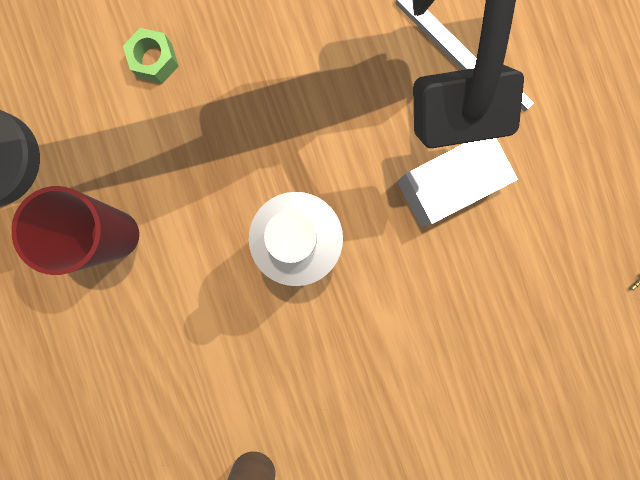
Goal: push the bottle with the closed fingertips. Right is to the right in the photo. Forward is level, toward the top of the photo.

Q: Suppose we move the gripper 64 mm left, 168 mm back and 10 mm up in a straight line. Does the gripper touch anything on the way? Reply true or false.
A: true
